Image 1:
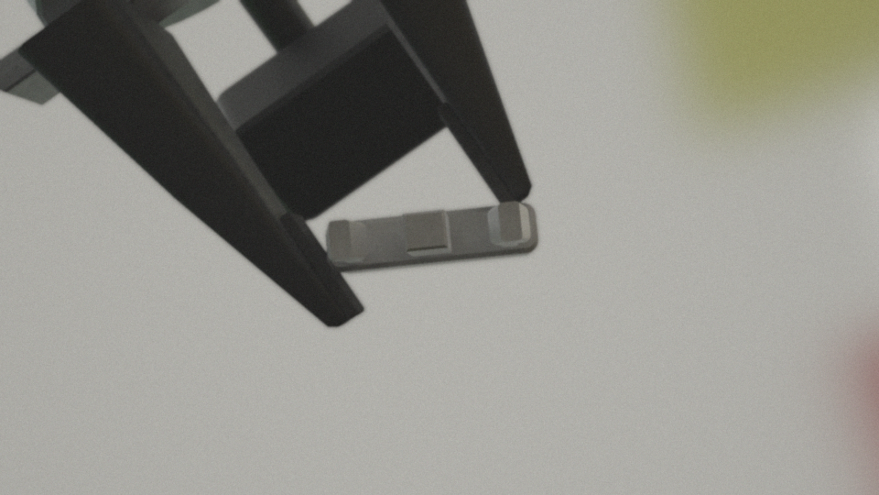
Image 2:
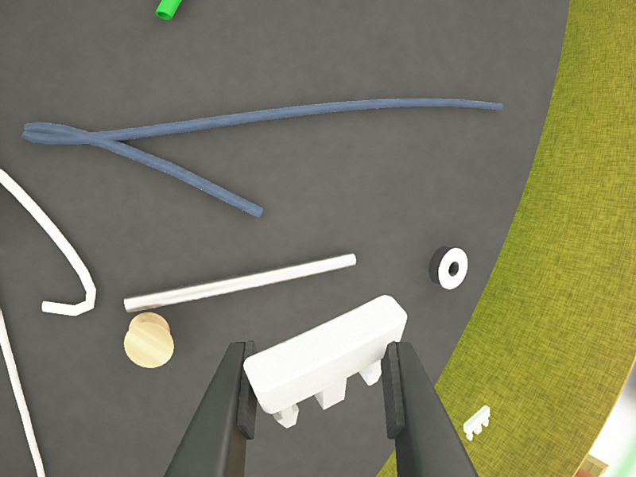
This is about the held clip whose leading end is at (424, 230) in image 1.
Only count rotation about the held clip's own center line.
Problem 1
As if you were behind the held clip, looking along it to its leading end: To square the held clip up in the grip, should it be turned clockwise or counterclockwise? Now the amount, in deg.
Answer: Clockwise, 29°
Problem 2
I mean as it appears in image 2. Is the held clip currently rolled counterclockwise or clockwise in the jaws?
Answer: Counterclockwise
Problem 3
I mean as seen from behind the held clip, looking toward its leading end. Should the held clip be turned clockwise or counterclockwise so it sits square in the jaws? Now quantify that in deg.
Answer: Clockwise, 29°
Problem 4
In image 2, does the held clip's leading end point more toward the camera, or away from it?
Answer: Away
